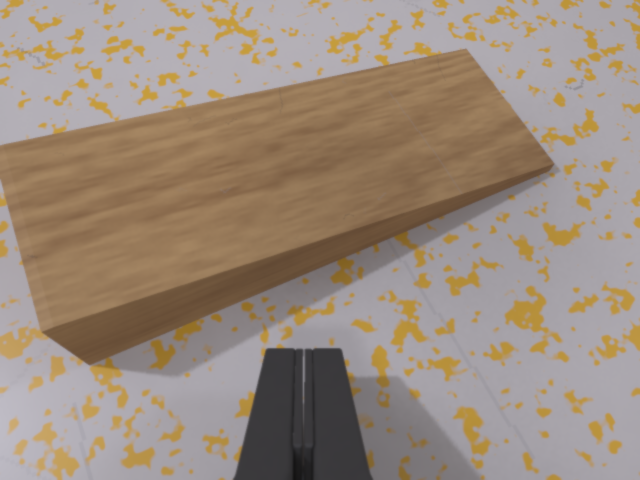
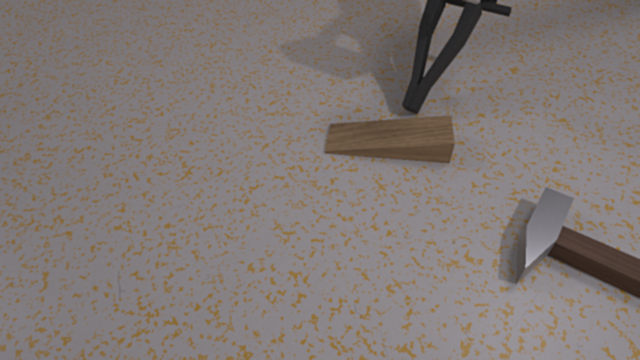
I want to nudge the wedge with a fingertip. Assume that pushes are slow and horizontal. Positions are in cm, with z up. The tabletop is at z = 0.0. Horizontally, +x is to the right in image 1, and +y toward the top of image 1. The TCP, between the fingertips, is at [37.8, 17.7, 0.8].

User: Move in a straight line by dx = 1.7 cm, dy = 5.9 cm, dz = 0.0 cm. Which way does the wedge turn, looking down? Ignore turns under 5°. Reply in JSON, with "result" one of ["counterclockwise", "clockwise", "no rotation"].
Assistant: {"result": "counterclockwise"}

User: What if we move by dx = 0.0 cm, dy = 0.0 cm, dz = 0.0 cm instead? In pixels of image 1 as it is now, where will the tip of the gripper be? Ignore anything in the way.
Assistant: [303, 394]
